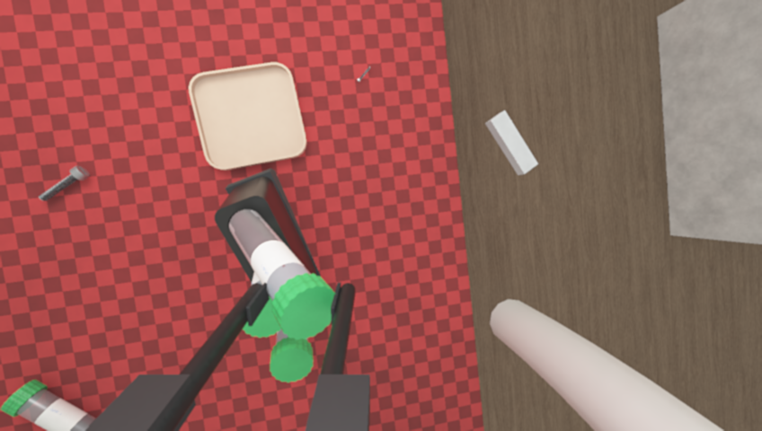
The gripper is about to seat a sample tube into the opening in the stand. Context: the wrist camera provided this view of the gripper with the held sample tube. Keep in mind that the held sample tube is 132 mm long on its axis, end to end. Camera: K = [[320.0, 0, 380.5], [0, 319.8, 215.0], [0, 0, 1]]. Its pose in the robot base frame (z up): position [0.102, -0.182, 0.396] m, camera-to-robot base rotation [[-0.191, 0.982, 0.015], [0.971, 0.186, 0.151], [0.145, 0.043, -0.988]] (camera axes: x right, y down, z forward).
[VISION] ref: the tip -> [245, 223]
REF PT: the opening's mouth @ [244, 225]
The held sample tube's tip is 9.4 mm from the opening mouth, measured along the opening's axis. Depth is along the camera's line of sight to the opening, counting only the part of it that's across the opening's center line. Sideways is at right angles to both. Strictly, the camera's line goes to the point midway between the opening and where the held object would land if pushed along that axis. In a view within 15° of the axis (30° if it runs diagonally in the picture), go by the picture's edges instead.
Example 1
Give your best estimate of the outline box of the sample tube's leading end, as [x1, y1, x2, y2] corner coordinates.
[230, 210, 260, 236]
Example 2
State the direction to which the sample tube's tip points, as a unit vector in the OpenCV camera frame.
[-0.58, -0.34, 0.74]
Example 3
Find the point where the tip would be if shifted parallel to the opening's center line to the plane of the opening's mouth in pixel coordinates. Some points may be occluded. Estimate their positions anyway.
[247, 220]
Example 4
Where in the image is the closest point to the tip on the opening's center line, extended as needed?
[243, 228]
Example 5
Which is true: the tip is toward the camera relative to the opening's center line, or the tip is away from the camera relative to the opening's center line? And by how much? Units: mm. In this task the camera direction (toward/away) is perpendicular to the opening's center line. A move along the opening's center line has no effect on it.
toward, 5 mm
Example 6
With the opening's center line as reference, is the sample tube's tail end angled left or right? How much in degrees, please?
right, 20.6°
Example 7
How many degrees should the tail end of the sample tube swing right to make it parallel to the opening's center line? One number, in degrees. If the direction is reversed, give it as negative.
-20.6
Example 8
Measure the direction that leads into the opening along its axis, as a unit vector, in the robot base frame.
[-0.25, -0.16, -0.96]
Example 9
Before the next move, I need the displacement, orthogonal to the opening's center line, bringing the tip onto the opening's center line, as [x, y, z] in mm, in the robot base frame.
[4.7, -1.4, -1.0]
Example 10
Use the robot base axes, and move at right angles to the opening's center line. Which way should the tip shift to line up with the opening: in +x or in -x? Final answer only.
+x
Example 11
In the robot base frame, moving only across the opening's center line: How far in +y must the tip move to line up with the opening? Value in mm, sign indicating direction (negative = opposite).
-1
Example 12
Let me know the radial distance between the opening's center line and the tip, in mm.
5 mm
